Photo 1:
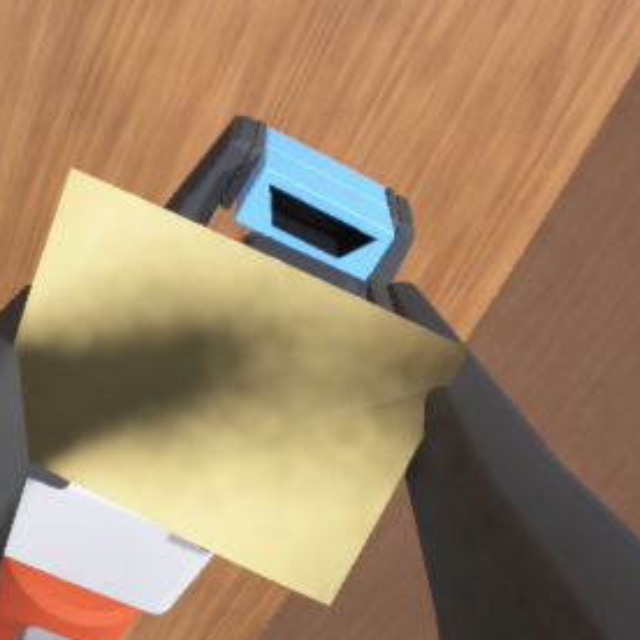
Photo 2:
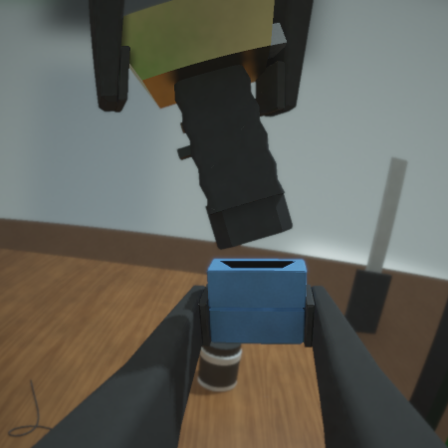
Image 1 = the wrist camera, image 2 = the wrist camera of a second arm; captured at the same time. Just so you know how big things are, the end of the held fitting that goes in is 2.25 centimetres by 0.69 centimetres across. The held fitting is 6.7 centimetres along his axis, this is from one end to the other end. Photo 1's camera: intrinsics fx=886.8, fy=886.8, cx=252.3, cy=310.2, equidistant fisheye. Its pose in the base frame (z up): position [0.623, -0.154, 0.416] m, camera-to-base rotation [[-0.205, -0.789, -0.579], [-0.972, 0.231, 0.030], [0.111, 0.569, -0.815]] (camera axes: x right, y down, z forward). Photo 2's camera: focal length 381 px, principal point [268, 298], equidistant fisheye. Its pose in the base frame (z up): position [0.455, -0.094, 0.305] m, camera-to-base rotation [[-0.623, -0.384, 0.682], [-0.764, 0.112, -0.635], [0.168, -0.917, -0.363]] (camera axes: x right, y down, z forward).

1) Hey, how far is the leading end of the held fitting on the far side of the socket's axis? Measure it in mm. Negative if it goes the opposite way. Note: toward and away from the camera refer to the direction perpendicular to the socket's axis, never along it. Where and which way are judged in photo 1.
4

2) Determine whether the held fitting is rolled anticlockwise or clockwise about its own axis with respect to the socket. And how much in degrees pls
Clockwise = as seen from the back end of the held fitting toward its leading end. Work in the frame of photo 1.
7° anticlockwise

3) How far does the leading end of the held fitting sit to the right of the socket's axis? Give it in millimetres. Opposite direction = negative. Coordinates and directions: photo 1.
-3

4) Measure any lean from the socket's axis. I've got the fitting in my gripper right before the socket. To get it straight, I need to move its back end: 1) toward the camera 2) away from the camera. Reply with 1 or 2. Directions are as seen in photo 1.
2

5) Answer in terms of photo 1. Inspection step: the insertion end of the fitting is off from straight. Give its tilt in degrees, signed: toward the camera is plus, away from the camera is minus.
-17°

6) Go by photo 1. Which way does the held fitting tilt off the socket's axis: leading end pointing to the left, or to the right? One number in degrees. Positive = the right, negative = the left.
9

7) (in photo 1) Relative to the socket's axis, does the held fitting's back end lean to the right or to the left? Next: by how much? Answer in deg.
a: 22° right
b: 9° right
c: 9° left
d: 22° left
c
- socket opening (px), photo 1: [315, 227]
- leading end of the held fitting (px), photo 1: [302, 271]
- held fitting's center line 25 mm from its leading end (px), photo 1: [276, 305]
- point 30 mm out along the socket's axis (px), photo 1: [319, 310]
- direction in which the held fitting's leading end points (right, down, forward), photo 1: [0.21, -0.25, 0.94]
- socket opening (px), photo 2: [257, 264]
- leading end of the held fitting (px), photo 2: [257, 239]
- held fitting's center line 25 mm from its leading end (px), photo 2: [231, 153]
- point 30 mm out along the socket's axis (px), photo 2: [256, 161]
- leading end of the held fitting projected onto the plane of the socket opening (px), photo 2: [257, 269]
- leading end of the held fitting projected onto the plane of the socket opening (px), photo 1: [302, 249]
